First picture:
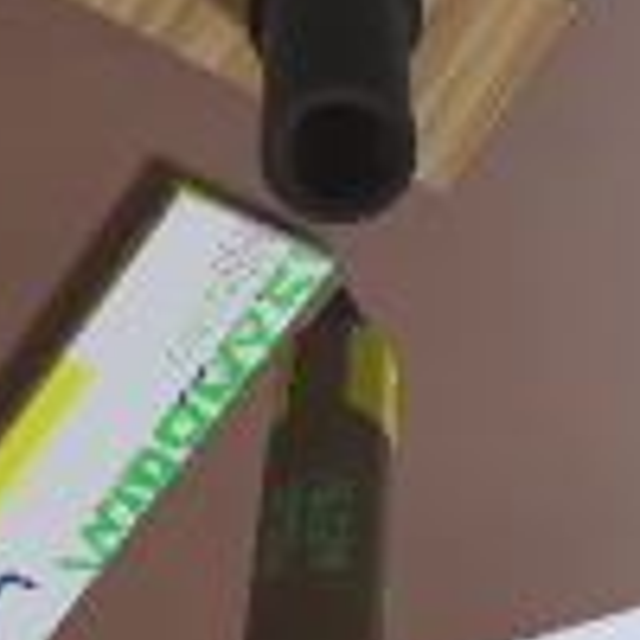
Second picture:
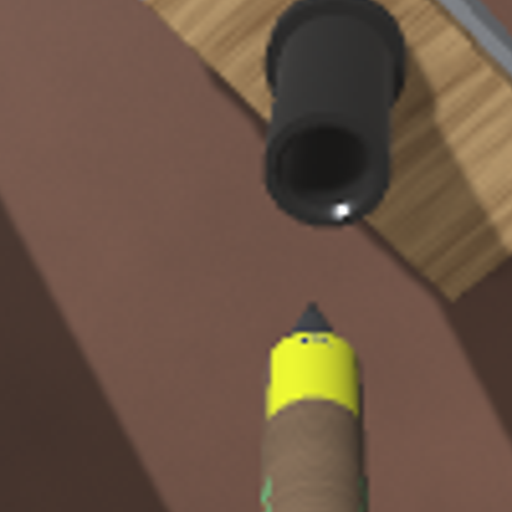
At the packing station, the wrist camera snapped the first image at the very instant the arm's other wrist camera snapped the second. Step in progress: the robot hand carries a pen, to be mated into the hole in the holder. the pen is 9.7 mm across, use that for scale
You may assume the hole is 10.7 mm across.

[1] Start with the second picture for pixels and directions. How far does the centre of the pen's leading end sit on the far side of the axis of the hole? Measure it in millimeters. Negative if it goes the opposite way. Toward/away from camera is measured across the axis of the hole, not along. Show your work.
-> The second picture: leading end at x=312, y=306, hole at x=327, y=171
The first picture: leading end at x=342, y=290, hole at x=338, y=155
Let g be the gap along the axis, d the offset away from the second picture's camera, and s the offset to the right in the second picture
s ≈ -0.4 mm
In the second picture it looks 14.5 mm out along the axis: 0.43 g + 0.9 d = 14.5
In the first picture it looks 11.6 mm out along the axis: 0.46 g - 0.88 d + 0.15 s = 11.6
Solving: g = 29.3 mm, d = 2.1 mm
Final answer: 2.1
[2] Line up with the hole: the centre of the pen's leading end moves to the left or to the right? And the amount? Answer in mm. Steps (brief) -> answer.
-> Leading end at x=312, y=306, hole at x=327, y=171
Gap along the axis ≈ 29.4 mm
Pushed straight in, it lands at x=322, y=186
Its miss has a component of 3.1 px to the left
Scale that way ≈ 8.3 px/mm
Offset = 3.1 / 8.3 = 0.4 mm
Final answer: Right, 0.4 mm
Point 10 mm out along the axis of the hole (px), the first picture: x=339, y=204
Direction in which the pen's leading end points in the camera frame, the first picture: [0.07, -0.44, 0.89]
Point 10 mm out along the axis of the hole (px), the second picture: x=324, y=208
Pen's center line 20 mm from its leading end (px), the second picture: x=313, y=412
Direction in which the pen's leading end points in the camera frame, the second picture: [-0.03, -0.46, 0.89]
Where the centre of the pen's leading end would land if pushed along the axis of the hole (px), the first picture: x=337, y=136
